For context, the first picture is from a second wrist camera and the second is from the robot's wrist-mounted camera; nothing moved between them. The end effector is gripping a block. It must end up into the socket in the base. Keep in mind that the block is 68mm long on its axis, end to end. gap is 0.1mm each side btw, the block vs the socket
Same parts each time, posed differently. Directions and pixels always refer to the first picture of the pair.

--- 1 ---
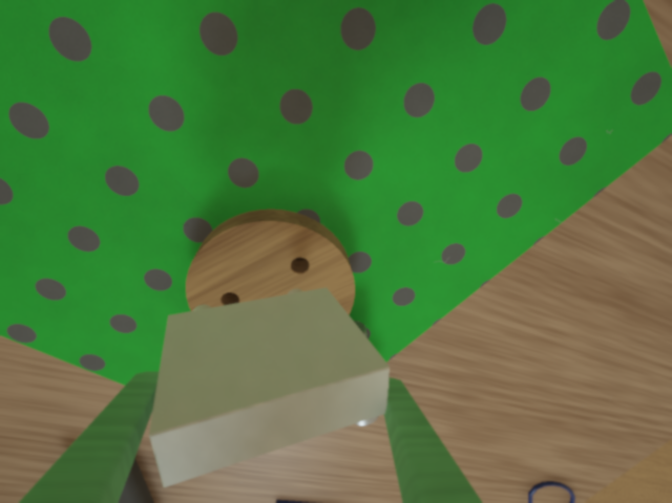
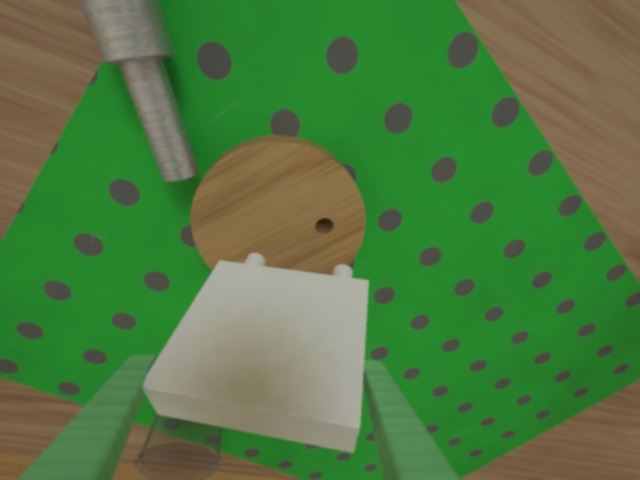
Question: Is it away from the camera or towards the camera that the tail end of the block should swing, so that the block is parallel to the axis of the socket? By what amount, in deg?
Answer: Away, 12°
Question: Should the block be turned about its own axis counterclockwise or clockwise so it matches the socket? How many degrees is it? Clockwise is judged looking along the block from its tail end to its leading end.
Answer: Counterclockwise, 29°
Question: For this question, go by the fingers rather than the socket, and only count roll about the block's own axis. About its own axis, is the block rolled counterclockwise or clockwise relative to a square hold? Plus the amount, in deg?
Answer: Counterclockwise, 9°
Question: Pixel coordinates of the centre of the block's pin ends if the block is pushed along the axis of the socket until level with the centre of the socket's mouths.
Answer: (255, 282)

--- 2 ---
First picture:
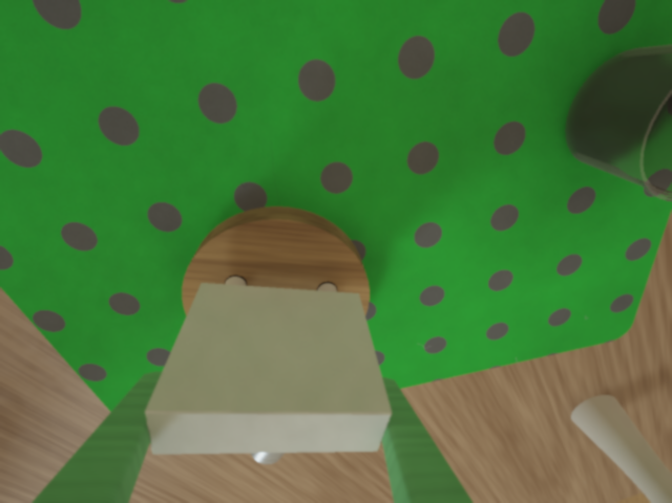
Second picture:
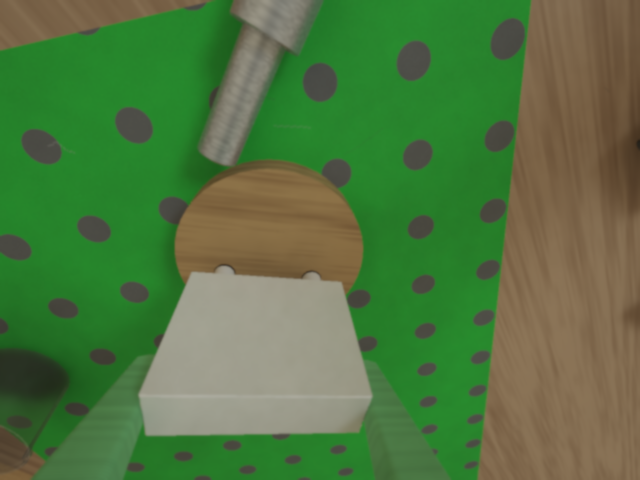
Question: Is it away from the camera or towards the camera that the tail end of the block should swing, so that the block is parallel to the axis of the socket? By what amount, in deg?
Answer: 0°
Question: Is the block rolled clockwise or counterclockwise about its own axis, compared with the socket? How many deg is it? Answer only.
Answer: 0°
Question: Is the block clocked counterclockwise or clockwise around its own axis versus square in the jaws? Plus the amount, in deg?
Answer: 0°
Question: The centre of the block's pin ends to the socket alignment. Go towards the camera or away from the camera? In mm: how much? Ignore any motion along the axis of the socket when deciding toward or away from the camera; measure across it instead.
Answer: 0.0 mm
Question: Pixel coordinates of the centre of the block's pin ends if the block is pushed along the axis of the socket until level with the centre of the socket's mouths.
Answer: (282, 287)

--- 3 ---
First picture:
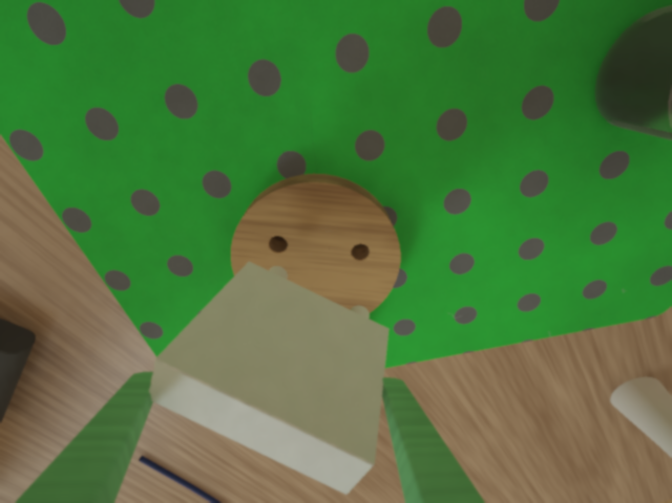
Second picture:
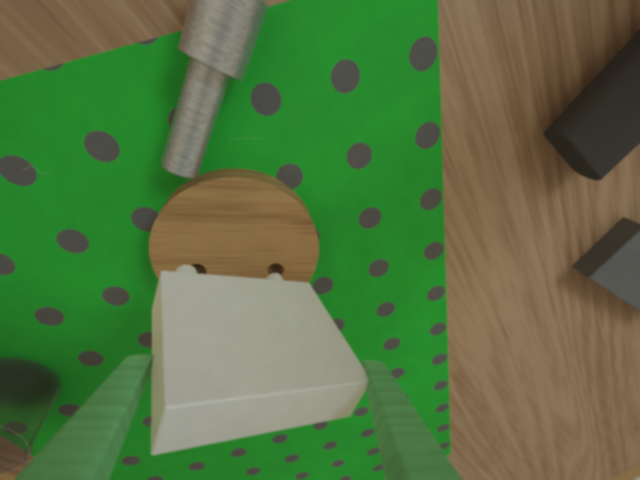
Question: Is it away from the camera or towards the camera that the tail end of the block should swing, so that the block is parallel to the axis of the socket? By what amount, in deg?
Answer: Away, 1°
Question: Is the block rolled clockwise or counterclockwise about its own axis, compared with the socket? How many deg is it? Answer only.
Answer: Clockwise, 16°
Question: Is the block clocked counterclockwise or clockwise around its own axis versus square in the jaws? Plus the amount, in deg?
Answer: Clockwise, 14°
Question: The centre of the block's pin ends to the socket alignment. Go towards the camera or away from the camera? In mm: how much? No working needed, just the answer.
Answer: Towards, 11.6 mm
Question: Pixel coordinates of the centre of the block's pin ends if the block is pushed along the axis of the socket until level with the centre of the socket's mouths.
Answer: (320, 268)

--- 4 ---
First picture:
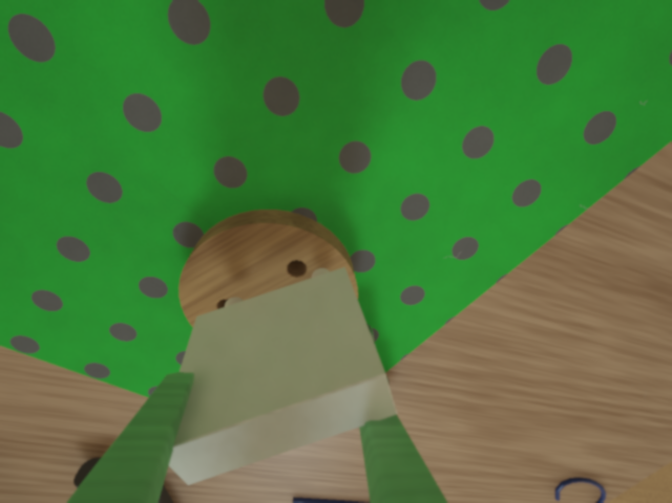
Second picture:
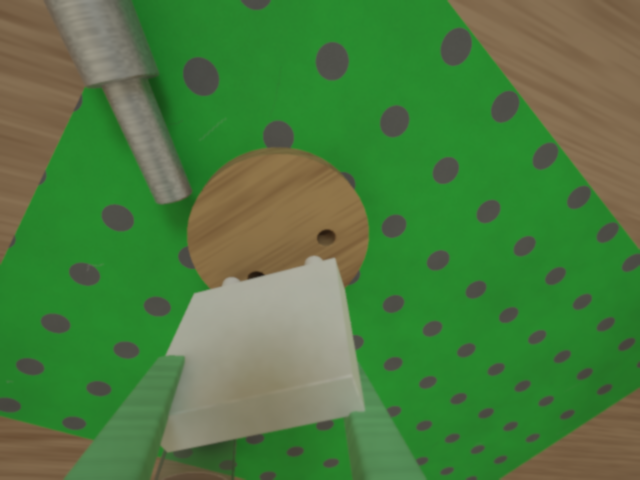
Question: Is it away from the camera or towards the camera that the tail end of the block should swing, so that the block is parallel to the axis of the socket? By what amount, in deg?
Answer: Away, 4°
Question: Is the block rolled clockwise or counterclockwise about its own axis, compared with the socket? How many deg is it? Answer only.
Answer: Clockwise, 15°
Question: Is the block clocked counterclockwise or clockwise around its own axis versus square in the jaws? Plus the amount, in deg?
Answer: Counterclockwise, 25°
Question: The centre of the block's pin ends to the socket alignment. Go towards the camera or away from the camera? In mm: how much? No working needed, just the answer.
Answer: Away, 5.2 mm
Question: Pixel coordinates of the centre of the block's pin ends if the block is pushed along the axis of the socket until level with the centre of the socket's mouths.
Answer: (279, 281)

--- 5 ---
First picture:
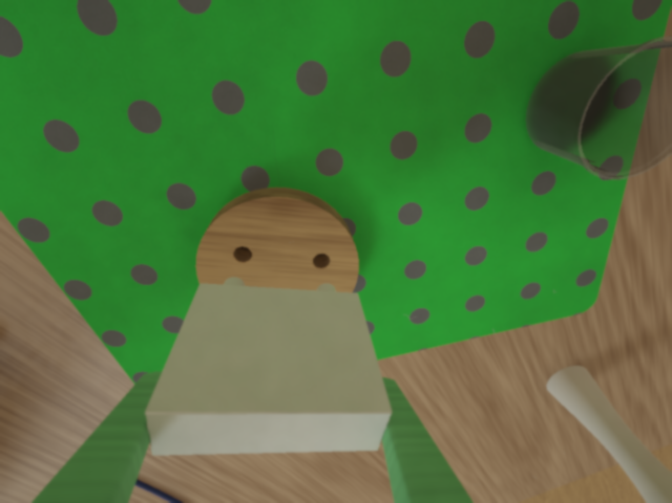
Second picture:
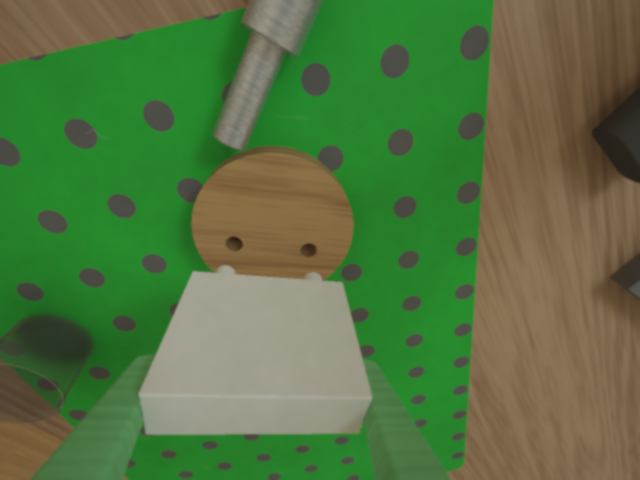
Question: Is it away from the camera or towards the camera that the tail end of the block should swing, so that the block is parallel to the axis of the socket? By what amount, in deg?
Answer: 0°
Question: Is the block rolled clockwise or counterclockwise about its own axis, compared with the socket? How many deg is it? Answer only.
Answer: 0°
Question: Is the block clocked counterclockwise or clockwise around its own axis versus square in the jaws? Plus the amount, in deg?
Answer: 0°
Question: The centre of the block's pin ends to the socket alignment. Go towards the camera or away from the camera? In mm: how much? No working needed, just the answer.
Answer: 0.0 mm
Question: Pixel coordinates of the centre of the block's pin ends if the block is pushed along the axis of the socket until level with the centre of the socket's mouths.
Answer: (283, 258)
